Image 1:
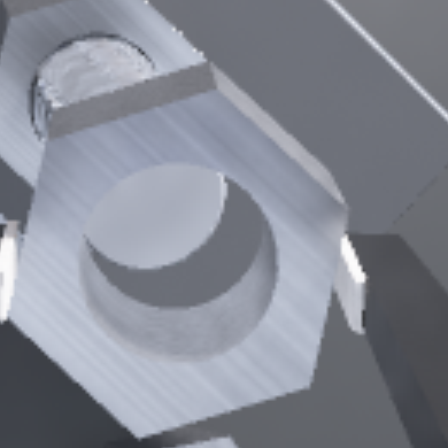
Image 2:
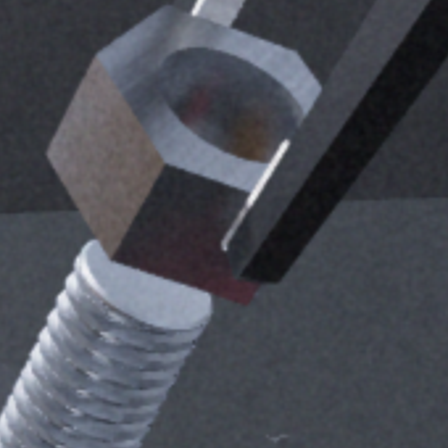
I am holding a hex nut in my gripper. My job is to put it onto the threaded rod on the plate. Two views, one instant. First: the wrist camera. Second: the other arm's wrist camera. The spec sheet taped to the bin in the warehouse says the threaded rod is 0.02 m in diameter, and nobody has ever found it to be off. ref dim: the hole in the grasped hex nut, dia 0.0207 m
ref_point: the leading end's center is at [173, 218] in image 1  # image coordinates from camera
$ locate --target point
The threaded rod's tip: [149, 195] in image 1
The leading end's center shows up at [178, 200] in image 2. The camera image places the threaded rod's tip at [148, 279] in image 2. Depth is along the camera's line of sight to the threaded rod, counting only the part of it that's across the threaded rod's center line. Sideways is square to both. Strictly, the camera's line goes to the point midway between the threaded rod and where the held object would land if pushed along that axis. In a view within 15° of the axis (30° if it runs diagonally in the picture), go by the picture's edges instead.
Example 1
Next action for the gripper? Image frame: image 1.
Swing the hex nut's rear end 7° to the right and 7° away from the viewer, pivoting on its leading end. Shift the hex nut 1 mm to the left and 1 mm away from the viewer. Then guide it straight on.
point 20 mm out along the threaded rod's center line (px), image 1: [179, 249]
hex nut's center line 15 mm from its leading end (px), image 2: [227, 116]
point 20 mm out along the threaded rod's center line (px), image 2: [211, 157]
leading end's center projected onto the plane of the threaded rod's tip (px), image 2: [140, 274]
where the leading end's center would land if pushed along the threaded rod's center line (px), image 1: [155, 186]
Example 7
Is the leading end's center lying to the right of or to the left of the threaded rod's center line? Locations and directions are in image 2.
left
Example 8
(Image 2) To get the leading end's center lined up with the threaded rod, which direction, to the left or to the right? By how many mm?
right, 1 mm
